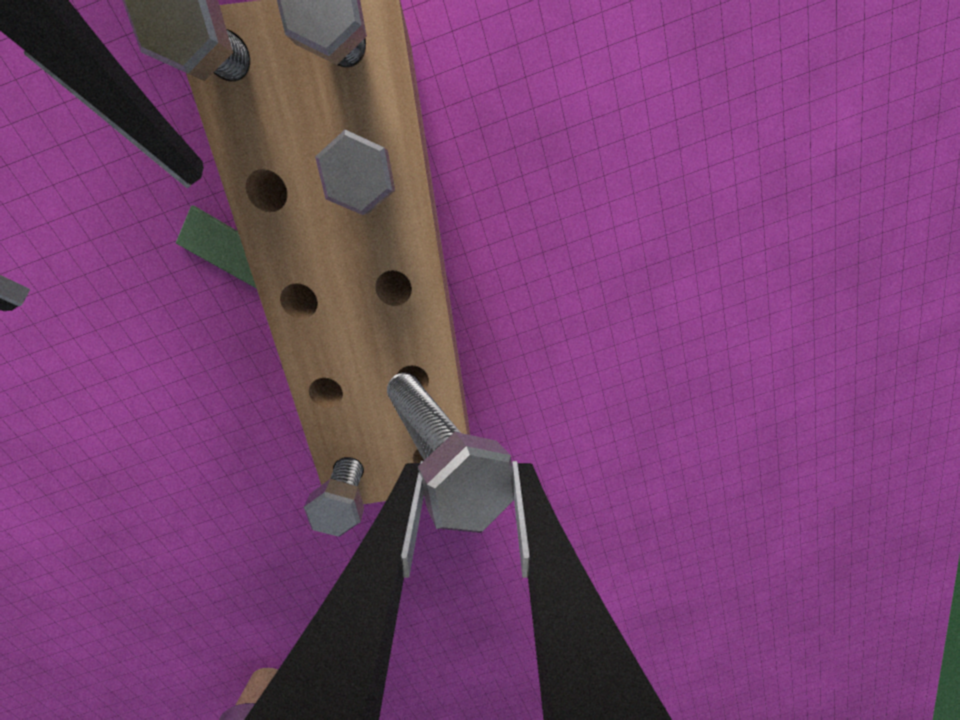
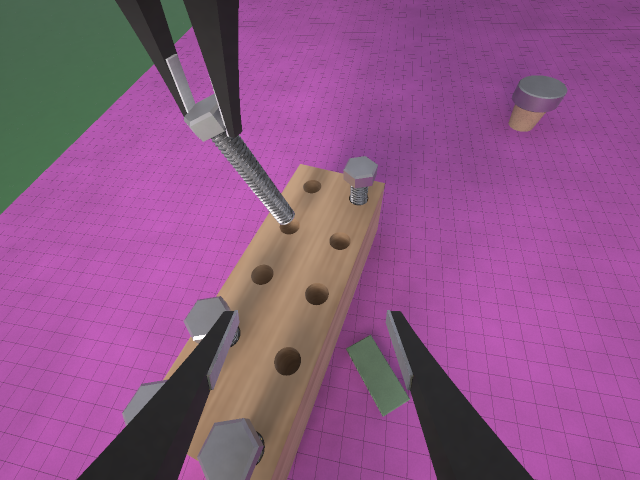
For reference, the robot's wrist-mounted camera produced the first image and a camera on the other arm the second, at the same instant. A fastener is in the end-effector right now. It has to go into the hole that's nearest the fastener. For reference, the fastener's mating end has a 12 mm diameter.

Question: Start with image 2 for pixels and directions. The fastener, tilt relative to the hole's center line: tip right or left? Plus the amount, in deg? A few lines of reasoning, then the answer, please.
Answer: Tip at [286, 217]
50 mm back along its center line: [238, 153]
If it were straight, that would be at [269, 150]
The difference has a component of 31.9 px left
At about 2.14 px/mm, that's 31.9 / 2.14 = 14.9 mm
Its back end leans asin(14.9 / 50) = 17° that way, so its tip points right
=> 17° right
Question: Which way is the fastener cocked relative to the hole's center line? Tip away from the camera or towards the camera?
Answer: towards
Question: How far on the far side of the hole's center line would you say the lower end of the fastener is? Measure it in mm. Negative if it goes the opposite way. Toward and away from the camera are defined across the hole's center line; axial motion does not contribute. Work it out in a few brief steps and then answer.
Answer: Image 2: tip at [286, 217], hole at [289, 226]
Image 1: tip at [402, 388], hole at [412, 380]
Let g be the gap along the axis, d the offset away from image 2's camera, and s the offset to the right in image 2
s ≈ -0.6 mm
In image 2 it looks 5.4 mm out along the axis: 0.62 g + 0.79 d = 5.4
In image 1 it looks -3.0 mm across the axis (right is positive): 0.83 d - 0.55 s = -3.0
Solving: g = 13.8 mm, d = -4.0 mm
=> -4.0
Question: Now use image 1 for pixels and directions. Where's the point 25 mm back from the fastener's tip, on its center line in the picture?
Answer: [418, 411]
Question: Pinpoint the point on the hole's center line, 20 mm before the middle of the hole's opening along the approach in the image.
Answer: [408, 403]
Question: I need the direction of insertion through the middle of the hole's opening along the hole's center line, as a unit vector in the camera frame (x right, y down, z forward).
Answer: [-0.07, -0.37, 0.93]
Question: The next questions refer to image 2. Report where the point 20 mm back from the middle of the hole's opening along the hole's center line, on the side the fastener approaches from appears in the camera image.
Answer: [284, 206]
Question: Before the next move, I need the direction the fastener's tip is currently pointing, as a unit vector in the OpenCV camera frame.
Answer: [0.38, 0.56, 0.74]
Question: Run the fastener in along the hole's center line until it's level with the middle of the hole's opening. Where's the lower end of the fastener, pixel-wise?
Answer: [290, 231]
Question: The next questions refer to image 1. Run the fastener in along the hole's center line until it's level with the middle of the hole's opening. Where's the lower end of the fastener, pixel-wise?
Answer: [405, 373]
